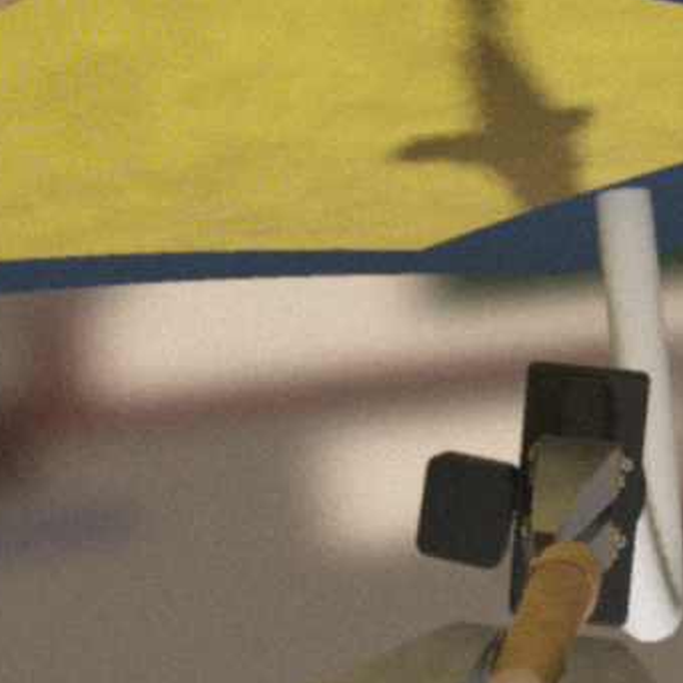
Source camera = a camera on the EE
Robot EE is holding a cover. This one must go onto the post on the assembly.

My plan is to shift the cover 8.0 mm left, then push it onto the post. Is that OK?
Yes. It's already straight, so go ahead.
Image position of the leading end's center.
(568, 572)
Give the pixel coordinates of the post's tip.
(538, 569)
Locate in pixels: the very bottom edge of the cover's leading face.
(569, 603)
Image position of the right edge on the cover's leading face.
(601, 572)
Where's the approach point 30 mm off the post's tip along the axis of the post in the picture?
(521, 601)
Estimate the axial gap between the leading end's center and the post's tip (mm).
0.3 mm
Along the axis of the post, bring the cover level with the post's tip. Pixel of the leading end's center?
(568, 571)
